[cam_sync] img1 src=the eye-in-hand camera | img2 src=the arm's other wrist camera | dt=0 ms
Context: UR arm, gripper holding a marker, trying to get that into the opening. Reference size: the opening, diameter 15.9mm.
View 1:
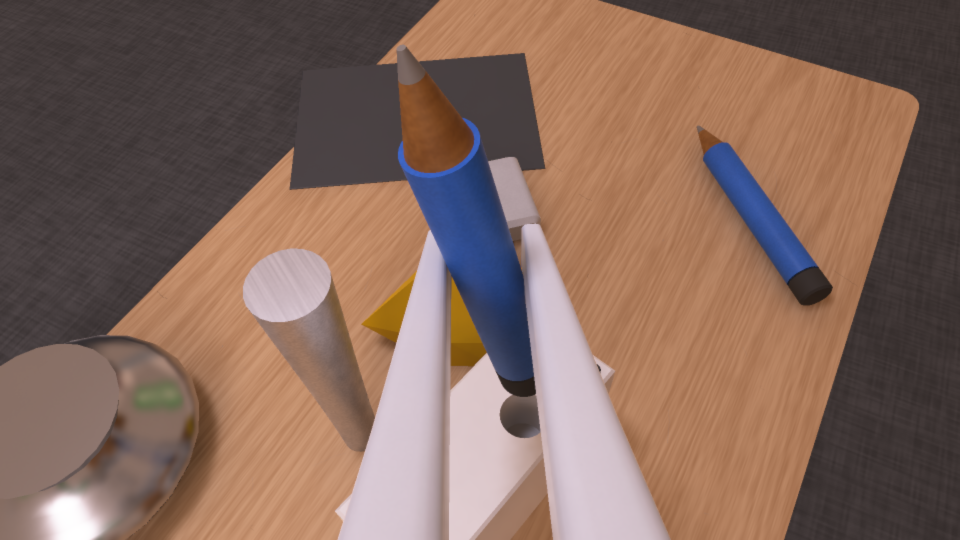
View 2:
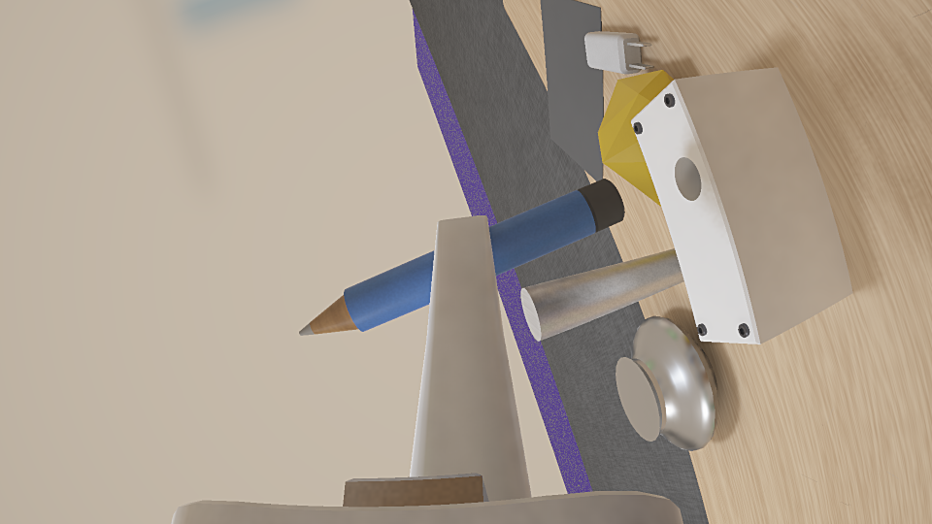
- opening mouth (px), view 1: [523, 414]
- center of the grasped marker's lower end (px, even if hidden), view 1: [525, 373]
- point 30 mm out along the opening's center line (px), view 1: [525, 374]
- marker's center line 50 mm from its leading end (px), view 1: [489, 278]
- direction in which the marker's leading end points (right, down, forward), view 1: [0.22, 0.56, 0.80]
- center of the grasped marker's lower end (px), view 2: [615, 198]
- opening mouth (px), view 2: [687, 179]
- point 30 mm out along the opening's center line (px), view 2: [617, 198]
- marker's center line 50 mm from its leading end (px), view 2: [475, 258]
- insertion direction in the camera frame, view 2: [0.95, -0.27, 0.12]
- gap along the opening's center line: 30.9 mm
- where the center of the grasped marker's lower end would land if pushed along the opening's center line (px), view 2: [687, 179]
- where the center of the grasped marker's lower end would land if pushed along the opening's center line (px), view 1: [523, 415]
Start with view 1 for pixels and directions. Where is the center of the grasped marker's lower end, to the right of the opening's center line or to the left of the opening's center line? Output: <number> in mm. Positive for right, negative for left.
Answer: 0.0
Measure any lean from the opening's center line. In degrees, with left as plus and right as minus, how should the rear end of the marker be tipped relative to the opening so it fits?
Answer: -11°
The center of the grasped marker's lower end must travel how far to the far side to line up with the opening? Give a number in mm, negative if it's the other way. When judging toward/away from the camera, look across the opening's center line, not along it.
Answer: 0.2
